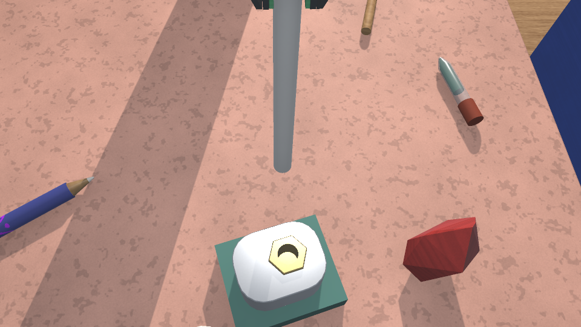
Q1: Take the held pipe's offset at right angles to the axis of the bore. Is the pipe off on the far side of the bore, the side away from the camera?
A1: Yes
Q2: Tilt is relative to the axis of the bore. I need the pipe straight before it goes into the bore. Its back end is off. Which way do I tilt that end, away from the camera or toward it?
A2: Toward the camera.
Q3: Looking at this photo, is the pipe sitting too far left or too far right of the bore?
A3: It's sitting too far left.
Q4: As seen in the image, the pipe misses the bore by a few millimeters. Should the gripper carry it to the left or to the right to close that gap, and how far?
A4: To the right, 3.4 mm
